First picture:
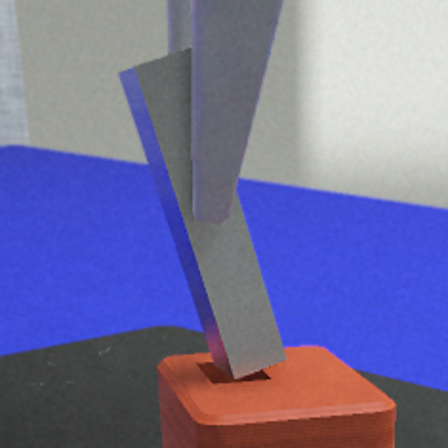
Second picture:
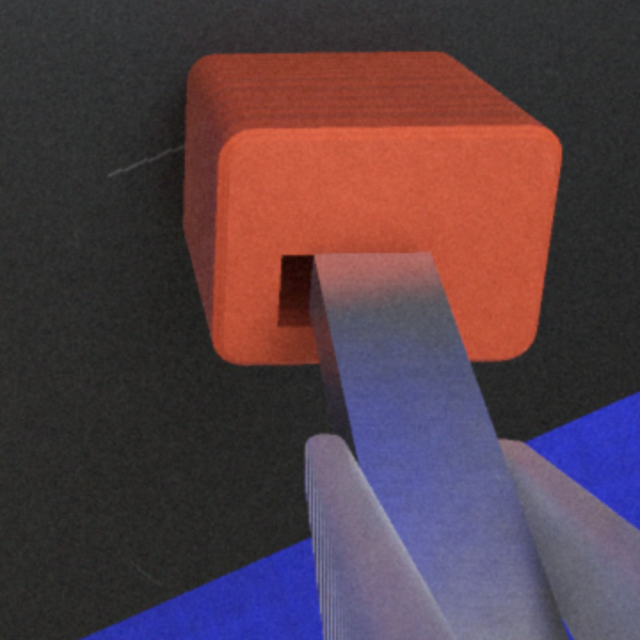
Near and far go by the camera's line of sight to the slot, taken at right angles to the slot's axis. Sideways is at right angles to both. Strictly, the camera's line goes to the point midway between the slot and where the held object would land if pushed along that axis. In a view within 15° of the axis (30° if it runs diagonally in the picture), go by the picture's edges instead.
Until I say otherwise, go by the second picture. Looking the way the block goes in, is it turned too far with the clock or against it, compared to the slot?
Against it

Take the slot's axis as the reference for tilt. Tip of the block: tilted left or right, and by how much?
Right by 11°

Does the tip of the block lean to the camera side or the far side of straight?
It leans to the camera side, by 12°.

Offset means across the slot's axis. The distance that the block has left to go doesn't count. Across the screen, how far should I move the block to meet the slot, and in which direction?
4 mm to the left

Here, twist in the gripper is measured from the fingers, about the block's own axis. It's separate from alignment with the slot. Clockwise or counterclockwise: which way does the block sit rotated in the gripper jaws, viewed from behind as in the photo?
Counterclockwise
